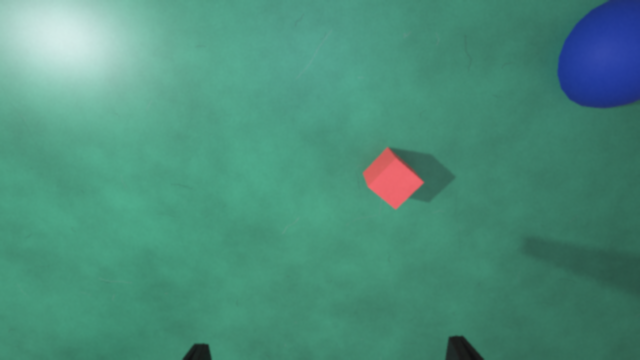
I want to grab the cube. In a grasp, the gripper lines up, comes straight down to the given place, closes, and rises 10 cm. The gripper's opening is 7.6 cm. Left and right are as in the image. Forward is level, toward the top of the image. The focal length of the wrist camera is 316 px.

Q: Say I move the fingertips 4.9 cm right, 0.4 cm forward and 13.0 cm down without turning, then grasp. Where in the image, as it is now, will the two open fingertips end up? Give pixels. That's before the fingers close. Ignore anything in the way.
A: [339, 187] and [447, 183]

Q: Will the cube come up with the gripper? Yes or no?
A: Yes

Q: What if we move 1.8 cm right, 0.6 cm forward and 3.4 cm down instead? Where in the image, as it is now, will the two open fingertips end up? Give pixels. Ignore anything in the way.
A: [277, 273] and [459, 267]

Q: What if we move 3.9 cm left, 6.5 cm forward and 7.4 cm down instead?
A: [159, 113] and [322, 107]

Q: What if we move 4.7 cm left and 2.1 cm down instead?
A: [108, 308] and [304, 302]

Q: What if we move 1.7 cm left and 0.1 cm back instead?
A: [160, 358] and [394, 352]
